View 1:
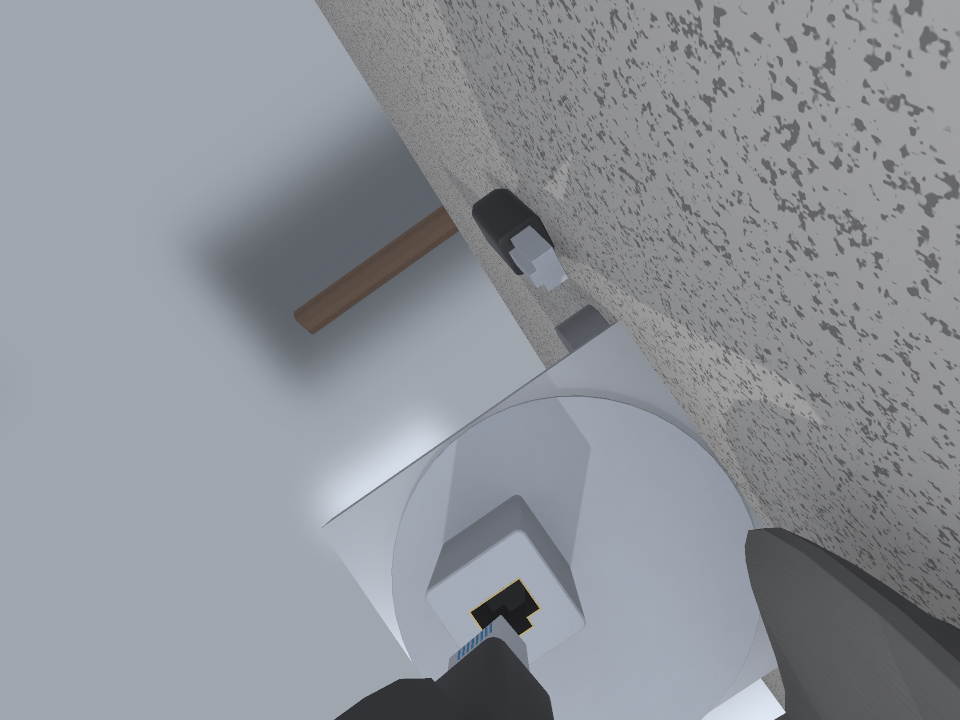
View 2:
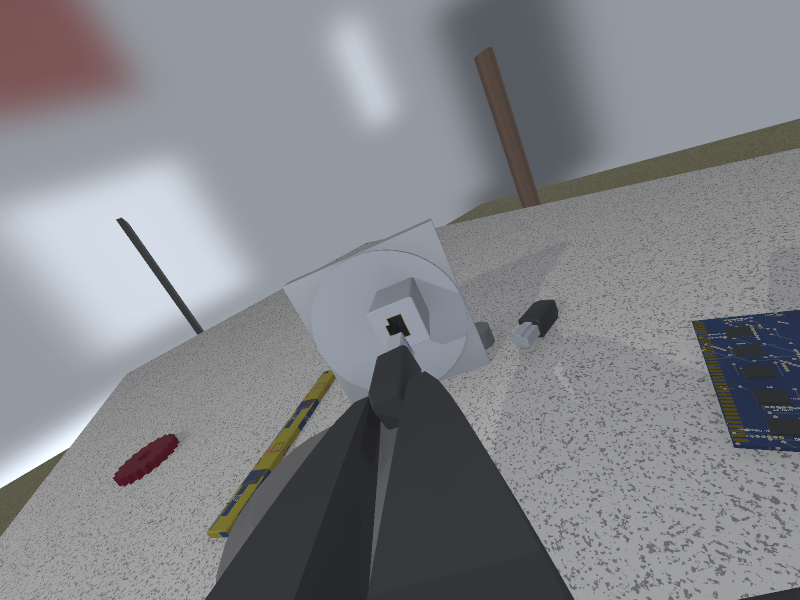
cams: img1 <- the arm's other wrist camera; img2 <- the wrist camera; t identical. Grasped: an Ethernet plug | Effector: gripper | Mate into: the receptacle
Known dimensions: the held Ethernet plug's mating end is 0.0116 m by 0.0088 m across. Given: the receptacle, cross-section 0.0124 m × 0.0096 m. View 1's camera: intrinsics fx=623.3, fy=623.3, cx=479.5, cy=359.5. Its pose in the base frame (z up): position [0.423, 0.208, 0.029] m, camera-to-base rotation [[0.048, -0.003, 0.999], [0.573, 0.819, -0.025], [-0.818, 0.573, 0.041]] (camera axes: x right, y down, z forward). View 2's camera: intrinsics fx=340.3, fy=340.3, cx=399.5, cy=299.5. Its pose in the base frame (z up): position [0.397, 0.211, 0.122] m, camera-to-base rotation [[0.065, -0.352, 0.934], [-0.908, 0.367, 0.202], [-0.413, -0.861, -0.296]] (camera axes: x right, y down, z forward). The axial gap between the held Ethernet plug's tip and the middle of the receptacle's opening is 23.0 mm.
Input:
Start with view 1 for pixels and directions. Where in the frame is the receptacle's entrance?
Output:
(504, 610)
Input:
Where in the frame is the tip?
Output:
(487, 650)
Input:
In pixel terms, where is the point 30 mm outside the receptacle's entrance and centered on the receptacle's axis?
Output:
(503, 686)
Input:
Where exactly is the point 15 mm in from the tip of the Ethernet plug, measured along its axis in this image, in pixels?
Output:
(487, 697)
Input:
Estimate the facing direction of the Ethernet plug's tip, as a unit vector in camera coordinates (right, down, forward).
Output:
[0.01, 0.00, 1.00]
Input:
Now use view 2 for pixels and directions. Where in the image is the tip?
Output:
(401, 345)
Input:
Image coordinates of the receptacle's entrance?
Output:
(398, 327)
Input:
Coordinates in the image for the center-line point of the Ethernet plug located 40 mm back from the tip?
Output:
(394, 406)
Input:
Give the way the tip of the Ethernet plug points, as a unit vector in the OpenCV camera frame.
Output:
[0.06, -0.39, 0.92]
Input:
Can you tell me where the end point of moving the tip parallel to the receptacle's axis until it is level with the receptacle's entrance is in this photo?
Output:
(404, 323)
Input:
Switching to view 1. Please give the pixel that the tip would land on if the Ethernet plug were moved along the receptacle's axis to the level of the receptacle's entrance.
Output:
(491, 598)
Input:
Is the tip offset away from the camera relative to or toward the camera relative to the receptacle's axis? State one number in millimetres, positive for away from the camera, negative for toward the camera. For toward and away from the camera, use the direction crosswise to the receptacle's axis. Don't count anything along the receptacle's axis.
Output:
-2
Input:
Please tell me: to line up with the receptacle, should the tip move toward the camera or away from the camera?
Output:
Away
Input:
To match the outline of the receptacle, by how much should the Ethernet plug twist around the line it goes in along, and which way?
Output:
Clockwise, 5°.
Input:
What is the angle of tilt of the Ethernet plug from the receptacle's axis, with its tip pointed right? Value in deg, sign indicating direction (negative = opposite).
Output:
-2
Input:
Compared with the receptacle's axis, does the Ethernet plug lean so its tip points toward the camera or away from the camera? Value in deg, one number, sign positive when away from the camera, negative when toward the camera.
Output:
+1
